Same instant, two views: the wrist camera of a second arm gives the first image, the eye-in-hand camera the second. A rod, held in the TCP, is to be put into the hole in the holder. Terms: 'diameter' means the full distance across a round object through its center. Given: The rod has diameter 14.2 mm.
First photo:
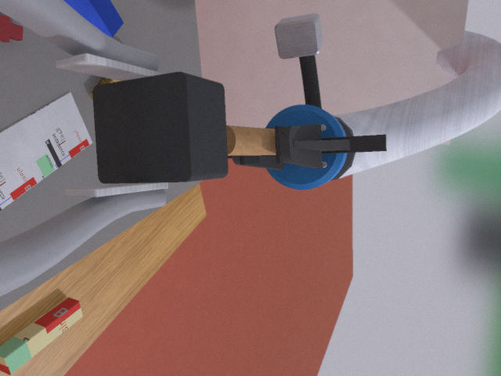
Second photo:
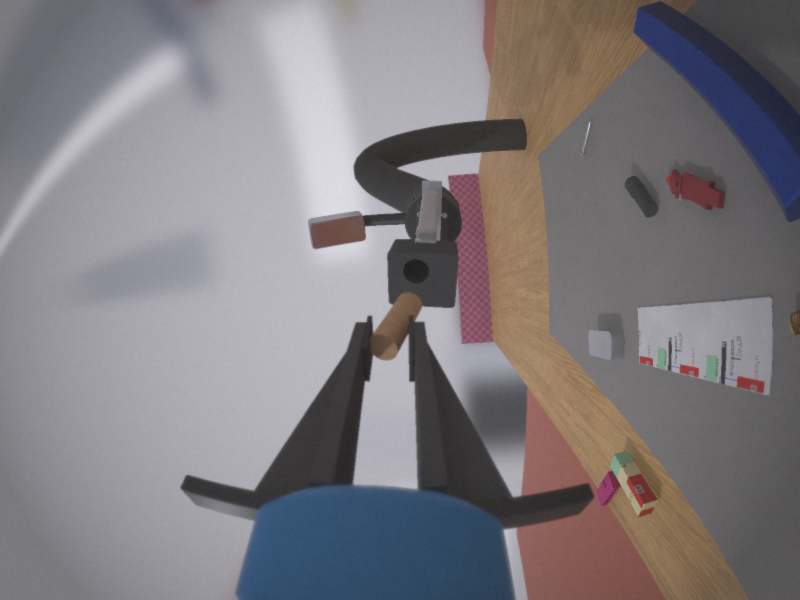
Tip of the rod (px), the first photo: [223, 140]
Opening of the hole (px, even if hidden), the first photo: [188, 118]
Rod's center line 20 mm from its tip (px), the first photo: [249, 141]
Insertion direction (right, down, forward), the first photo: [-0.45, 0.08, -0.89]
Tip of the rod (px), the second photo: [409, 304]
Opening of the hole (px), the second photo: [416, 271]
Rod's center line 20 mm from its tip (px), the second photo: [398, 322]
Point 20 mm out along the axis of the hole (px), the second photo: [412, 285]
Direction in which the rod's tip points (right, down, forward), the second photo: [0.31, -0.46, 0.83]
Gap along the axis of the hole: 26.7 mm
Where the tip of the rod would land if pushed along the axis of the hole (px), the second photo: [414, 283]
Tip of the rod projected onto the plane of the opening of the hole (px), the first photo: [191, 138]
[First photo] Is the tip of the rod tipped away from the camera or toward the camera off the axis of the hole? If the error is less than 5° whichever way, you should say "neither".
Away
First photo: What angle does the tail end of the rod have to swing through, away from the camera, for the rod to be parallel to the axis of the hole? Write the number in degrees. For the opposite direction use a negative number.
10
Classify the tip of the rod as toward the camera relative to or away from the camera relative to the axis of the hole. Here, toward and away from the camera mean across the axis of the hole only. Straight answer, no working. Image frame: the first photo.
Toward
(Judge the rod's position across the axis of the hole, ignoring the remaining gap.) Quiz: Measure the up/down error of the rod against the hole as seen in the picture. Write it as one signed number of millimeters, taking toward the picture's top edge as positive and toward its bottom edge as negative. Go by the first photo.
-8.1 mm
